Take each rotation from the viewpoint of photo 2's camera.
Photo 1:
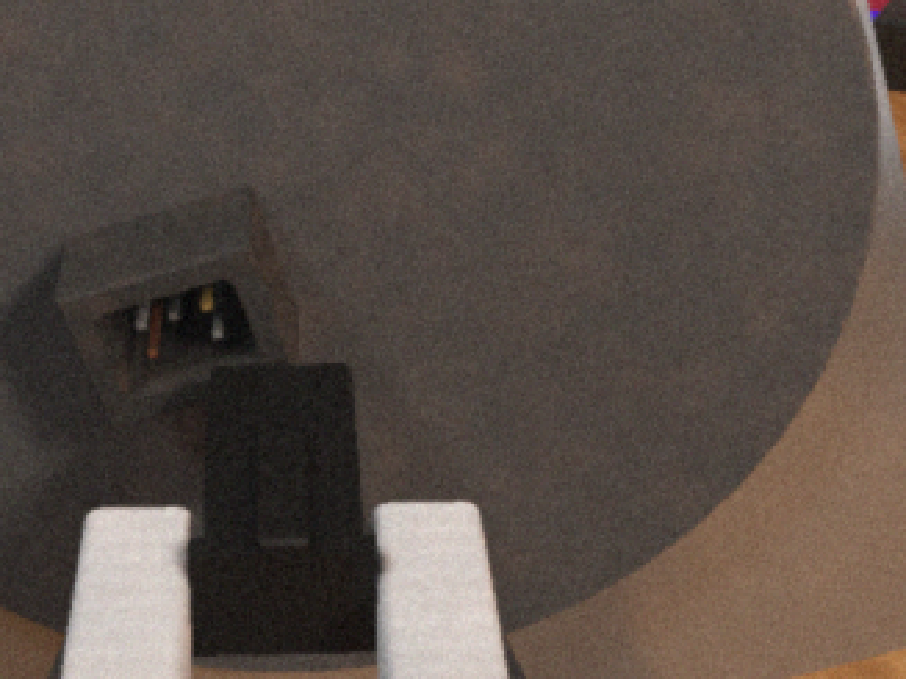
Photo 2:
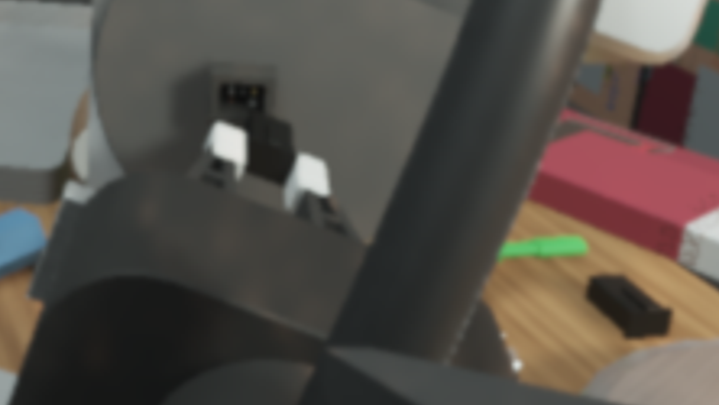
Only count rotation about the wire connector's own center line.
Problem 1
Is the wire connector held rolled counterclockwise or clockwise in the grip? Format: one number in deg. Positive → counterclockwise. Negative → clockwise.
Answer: 0
